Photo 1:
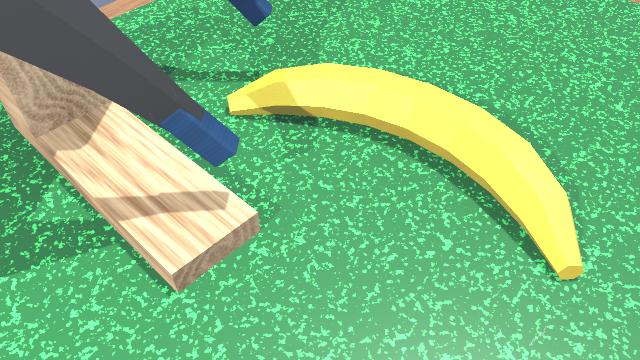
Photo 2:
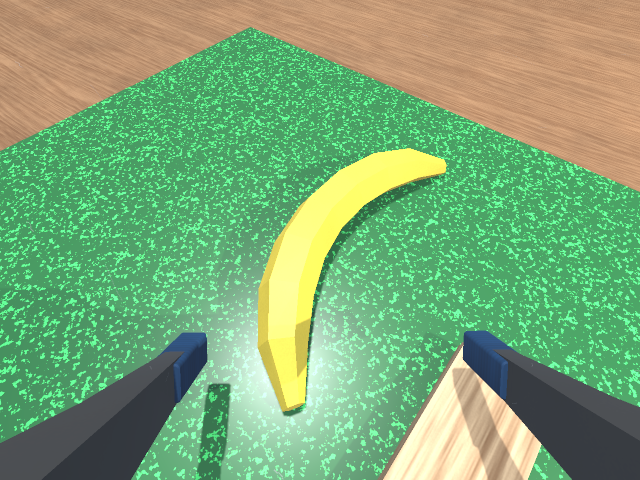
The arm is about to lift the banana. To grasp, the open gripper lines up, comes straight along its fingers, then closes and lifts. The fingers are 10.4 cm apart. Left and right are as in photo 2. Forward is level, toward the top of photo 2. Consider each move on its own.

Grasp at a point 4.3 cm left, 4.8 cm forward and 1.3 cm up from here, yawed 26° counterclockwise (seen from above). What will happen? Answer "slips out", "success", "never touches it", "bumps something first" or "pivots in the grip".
never touches it

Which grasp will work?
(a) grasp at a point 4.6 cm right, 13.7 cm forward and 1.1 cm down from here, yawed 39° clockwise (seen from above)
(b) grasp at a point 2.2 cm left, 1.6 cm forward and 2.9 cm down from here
(b)

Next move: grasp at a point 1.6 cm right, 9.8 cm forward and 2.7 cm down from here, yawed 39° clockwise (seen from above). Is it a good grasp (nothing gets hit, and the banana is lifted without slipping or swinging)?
Yes

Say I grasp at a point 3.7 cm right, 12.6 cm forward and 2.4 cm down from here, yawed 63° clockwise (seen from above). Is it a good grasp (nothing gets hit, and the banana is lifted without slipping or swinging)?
Yes

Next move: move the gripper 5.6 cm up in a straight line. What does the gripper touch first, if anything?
Nothing
